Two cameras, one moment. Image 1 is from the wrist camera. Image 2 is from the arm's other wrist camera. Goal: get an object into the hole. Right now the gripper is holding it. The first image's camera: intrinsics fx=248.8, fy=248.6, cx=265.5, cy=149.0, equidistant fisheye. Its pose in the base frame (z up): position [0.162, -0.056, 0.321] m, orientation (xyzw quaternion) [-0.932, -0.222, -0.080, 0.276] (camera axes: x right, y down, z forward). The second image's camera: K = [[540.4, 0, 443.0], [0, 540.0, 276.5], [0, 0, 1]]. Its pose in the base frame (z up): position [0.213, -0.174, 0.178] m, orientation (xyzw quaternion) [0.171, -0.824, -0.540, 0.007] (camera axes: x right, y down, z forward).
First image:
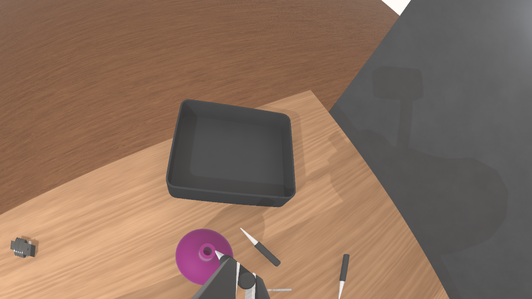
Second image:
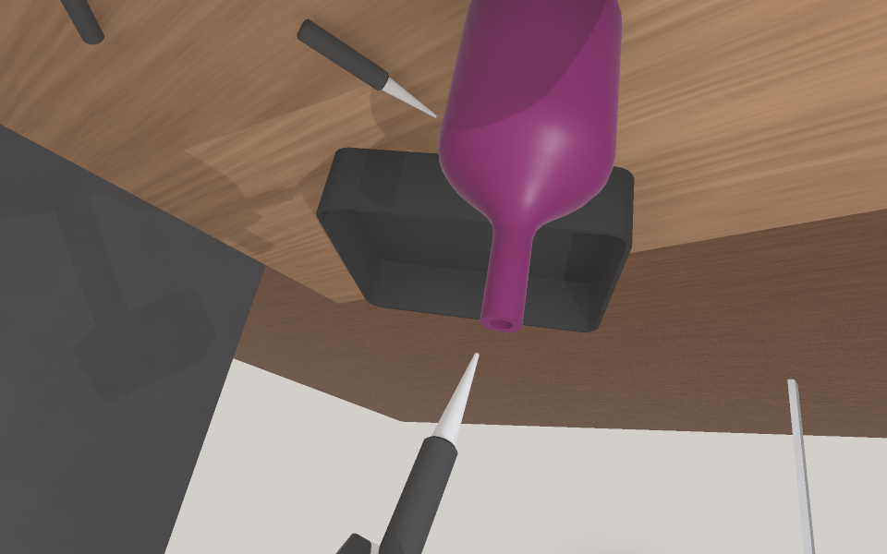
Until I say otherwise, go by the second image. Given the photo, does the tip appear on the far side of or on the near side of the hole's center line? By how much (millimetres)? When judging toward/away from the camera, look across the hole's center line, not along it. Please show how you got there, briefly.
Tip at [476, 354], hole at [500, 324]
Gap along the axis ≈ 10.3 mm
Pushed straight in, it lands at [482, 321]
Its miss has a component of 0.3 px to the near side
Scale that way ≈ 1.21 px/mm
Offset = 0.3 / 1.21 = 0.2 mm
Final answer: Near side, 0.2 mm
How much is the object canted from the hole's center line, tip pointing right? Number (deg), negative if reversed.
10
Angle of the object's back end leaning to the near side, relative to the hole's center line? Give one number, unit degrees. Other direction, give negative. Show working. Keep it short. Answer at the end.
If it were straight, the object would be seen about 73° from end-on
It's seen about 56° from end-on
Its back end leans 73 - 56 = 17° to the near side, so its tip points to the far side
Final answer: 17
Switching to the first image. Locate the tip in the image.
[215, 251]
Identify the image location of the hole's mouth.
[207, 251]
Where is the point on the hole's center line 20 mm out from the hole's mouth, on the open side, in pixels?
[209, 248]
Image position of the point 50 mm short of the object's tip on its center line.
[235, 270]
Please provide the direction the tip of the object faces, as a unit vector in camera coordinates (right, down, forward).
[-0.41, 0.16, 0.90]
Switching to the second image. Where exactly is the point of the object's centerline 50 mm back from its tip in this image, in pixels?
[409, 525]
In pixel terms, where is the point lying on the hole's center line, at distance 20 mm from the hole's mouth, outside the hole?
[491, 391]
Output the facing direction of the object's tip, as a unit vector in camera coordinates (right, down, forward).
[0.34, -0.69, 0.64]
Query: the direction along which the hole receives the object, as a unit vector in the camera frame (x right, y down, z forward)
[0.17, -0.89, 0.42]
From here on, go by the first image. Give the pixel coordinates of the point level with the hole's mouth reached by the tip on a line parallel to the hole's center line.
[214, 252]
